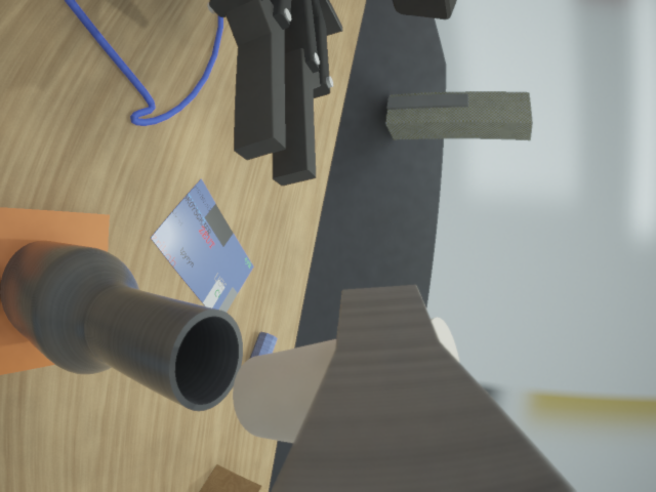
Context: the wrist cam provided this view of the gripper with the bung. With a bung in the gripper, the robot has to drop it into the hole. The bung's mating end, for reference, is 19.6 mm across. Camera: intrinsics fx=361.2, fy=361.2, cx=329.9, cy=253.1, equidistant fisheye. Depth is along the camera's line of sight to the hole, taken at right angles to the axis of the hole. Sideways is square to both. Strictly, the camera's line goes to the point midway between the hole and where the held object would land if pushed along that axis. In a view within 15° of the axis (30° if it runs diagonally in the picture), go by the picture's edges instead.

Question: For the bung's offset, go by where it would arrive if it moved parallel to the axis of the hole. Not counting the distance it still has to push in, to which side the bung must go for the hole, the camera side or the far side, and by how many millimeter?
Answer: To the camera side, 3 mm.
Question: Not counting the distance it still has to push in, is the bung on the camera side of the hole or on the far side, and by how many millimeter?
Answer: On the far side, 3 mm.
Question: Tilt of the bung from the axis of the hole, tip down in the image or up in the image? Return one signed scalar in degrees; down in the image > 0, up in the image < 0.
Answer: 14
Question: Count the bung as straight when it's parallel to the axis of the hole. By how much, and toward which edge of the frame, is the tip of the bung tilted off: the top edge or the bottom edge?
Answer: 14° toward the bottom edge
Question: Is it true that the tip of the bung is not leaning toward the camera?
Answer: Yes
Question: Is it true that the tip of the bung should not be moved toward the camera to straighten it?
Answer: No
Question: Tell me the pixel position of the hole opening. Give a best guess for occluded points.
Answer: [209, 361]
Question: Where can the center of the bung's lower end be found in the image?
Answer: [264, 396]
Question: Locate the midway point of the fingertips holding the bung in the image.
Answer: [382, 369]
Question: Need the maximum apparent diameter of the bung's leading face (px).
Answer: 82 px
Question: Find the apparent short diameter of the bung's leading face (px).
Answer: 58 px
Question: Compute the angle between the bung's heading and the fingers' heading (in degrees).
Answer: 72°
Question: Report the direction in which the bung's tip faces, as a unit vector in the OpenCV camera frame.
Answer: [-0.83, 0.25, 0.50]
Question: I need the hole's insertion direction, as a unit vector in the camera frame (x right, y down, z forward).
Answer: [-0.90, -0.07, 0.43]
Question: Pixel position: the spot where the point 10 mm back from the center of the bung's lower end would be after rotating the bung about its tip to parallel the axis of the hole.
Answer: [306, 409]
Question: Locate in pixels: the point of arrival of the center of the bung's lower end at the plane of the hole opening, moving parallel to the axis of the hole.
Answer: [214, 378]
